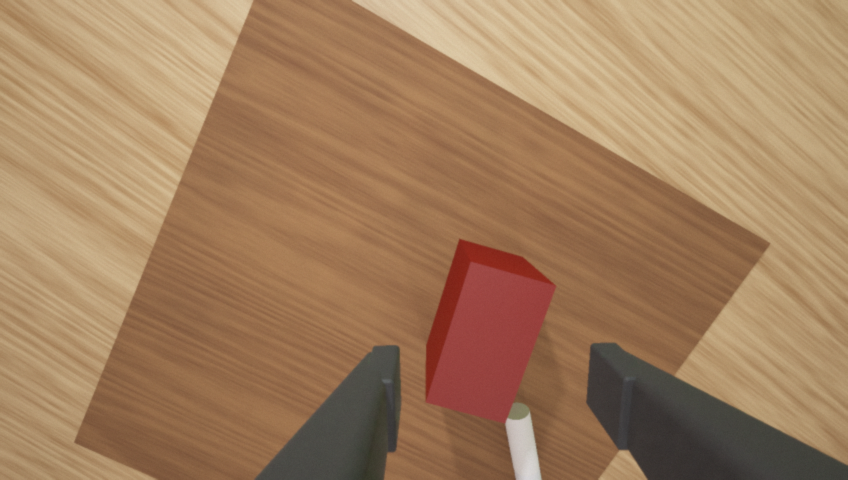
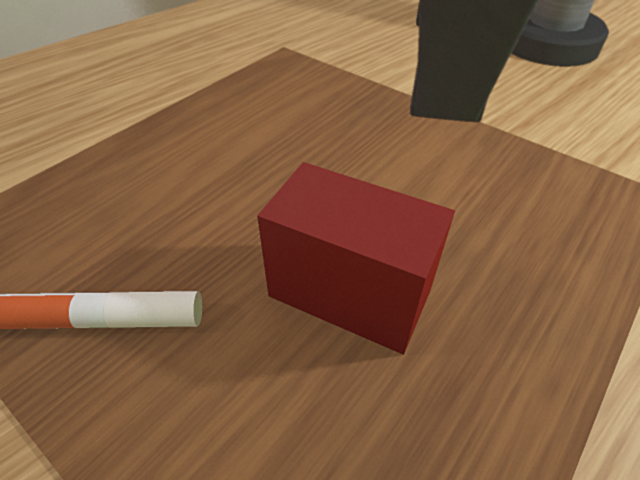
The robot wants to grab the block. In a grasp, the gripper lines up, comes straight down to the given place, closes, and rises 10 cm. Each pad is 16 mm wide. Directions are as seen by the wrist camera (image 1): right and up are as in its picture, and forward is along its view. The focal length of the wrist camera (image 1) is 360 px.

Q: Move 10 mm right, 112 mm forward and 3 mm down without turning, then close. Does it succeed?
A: Yes.
